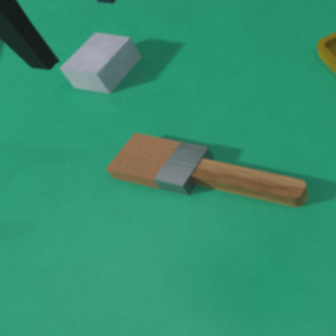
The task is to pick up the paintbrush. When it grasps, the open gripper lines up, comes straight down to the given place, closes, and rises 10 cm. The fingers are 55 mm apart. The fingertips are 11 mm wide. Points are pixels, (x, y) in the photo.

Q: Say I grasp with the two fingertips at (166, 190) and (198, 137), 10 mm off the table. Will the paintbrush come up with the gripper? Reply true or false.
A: true
